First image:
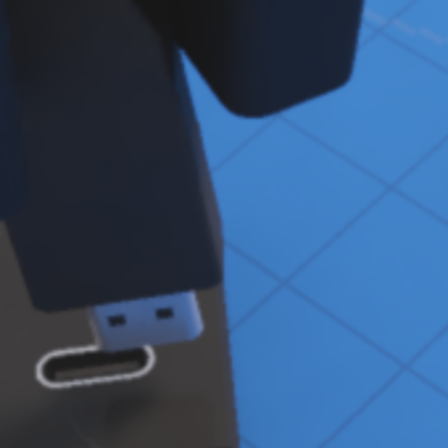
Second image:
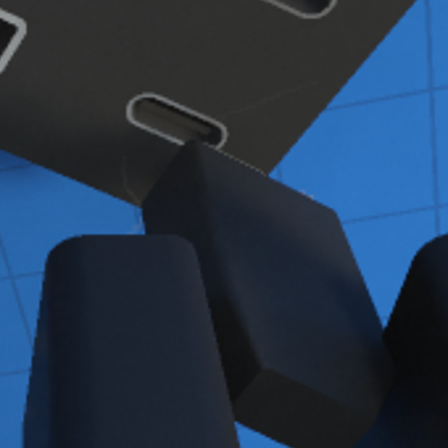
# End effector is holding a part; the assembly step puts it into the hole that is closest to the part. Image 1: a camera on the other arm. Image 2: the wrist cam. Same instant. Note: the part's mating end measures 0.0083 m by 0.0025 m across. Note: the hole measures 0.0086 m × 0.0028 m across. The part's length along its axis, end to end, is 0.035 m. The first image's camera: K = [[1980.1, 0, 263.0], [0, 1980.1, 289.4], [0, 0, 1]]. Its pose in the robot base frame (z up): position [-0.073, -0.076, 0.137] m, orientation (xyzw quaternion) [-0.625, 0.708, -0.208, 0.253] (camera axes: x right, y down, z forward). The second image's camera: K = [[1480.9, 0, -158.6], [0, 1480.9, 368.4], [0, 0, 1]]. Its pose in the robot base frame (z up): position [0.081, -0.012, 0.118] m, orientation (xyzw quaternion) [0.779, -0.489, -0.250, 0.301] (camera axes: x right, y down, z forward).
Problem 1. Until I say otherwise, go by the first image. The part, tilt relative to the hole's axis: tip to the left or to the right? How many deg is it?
Right, 1.7°
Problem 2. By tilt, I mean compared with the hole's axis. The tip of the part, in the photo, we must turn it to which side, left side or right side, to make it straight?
left
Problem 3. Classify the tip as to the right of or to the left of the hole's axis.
Right
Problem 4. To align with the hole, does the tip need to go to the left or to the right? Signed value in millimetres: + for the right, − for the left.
-5
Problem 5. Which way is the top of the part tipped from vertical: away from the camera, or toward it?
away
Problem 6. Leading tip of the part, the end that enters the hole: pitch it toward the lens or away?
Away
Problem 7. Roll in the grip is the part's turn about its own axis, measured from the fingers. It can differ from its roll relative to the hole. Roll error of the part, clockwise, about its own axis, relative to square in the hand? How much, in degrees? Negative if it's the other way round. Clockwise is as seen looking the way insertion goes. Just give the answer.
+26.7
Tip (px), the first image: (150, 337)
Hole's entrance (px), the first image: (95, 364)
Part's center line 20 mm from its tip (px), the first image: (90, 132)
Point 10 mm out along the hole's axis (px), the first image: (72, 286)
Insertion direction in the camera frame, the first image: [0.10, 0.61, 0.79]
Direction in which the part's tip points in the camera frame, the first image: [0.17, 0.73, 0.66]
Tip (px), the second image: (225, 168)
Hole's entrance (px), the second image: (176, 123)
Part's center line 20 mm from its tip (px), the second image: (262, 294)
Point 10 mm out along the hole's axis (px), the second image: (184, 198)
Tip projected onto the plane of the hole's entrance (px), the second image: (222, 146)
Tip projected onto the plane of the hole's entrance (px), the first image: (155, 359)
